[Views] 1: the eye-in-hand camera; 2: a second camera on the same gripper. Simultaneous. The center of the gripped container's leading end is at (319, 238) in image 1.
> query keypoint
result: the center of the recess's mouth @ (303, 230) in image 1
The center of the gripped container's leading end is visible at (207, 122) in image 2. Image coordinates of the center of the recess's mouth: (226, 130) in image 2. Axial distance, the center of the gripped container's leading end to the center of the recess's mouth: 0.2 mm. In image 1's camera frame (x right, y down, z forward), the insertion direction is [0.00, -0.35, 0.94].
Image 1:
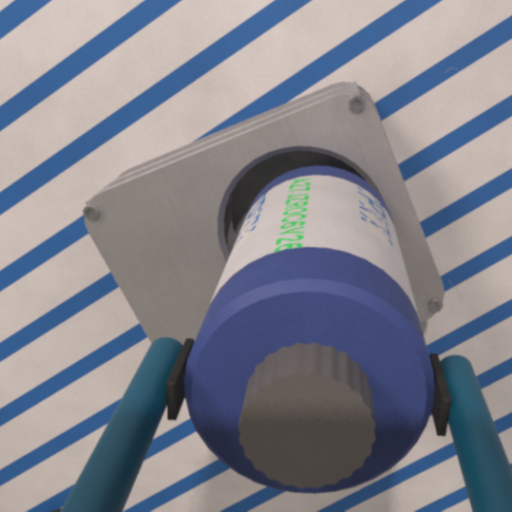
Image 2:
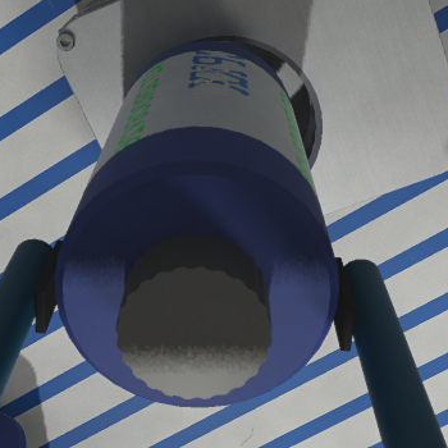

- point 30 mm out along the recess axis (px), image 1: (298, 261)
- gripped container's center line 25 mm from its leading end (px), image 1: (317, 263)
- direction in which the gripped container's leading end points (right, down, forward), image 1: [0.00, -0.35, 0.94]
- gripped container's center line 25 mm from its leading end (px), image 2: (206, 150)
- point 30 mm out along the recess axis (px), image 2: (226, 165)
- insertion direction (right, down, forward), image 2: [0.00, -0.34, 0.94]
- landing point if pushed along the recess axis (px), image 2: (207, 122)
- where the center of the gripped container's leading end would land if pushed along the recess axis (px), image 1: (319, 237)
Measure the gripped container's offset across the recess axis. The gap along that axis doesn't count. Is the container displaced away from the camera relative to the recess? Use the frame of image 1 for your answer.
Yes
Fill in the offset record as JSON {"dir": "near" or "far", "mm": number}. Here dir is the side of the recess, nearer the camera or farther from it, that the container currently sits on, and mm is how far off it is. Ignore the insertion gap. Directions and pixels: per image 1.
{"dir": "far", "mm": 2.1}
